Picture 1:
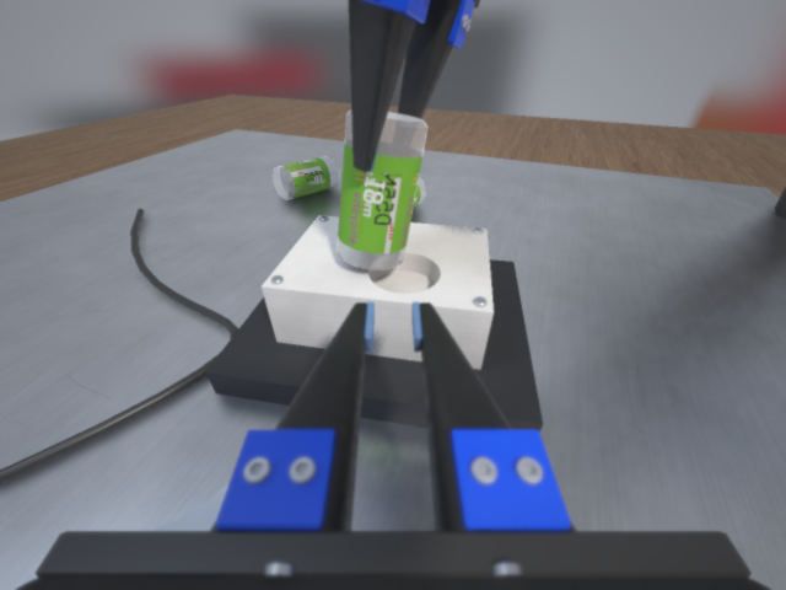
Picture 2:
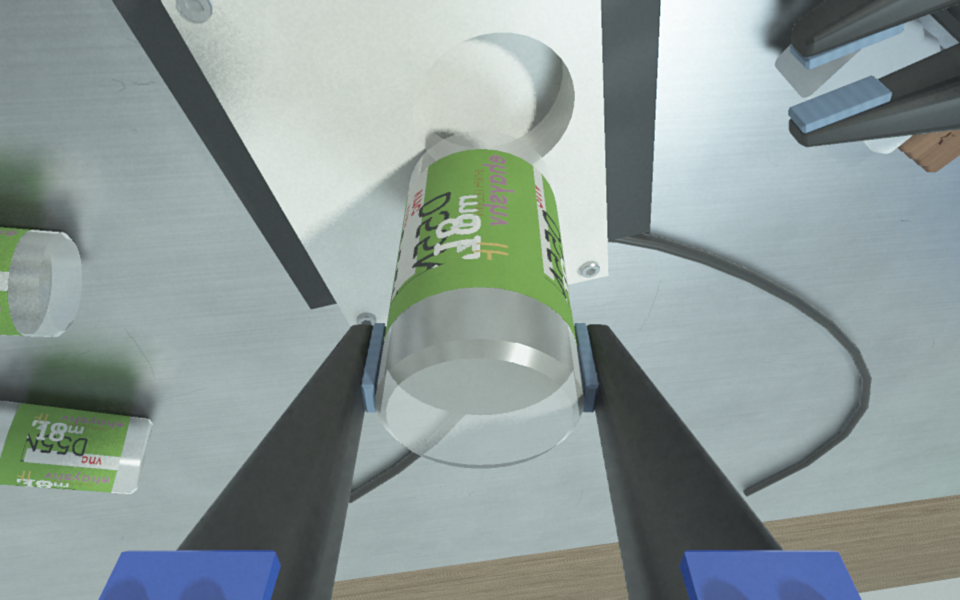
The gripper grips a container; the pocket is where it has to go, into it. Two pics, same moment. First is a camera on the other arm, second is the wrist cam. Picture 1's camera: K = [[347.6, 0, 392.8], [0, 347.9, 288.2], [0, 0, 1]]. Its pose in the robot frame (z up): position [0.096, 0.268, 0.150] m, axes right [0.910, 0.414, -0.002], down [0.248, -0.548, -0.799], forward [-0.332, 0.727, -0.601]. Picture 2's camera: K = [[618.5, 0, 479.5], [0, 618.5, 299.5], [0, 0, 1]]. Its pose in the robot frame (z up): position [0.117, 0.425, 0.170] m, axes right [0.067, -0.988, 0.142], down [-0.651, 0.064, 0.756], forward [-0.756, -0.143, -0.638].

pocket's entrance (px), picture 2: (494, 111)
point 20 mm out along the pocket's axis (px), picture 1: (405, 235)

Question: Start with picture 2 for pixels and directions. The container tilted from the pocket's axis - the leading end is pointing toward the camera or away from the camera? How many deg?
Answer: 8 degrees away
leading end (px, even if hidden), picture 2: (481, 191)
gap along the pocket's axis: 2.8 mm
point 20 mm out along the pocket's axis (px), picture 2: (510, 168)
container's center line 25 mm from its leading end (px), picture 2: (480, 258)
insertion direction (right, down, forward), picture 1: [0.00, 0.80, 0.60]
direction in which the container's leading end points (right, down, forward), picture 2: [0.01, -0.69, 0.72]

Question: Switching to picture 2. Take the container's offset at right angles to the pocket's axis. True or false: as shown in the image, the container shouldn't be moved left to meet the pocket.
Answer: True

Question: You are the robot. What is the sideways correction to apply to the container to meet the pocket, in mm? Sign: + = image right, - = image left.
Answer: +7.4 mm
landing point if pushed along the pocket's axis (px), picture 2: (479, 184)
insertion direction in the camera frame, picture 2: [-0.14, -0.76, 0.64]
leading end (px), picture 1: (370, 256)

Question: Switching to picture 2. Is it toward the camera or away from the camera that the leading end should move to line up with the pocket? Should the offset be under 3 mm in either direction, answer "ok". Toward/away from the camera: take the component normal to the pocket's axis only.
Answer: toward

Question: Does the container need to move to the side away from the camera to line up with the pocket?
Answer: No
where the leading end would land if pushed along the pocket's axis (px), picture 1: (370, 260)
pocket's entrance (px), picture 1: (404, 271)
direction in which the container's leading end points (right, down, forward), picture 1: [-0.15, 0.85, 0.51]
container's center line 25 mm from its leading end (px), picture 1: (376, 208)

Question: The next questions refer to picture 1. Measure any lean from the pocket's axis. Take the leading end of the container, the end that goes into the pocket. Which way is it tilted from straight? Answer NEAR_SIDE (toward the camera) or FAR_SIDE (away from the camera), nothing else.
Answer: NEAR_SIDE

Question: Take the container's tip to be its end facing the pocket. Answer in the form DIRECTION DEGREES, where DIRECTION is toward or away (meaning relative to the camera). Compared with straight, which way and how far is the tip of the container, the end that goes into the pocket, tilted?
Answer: toward 6
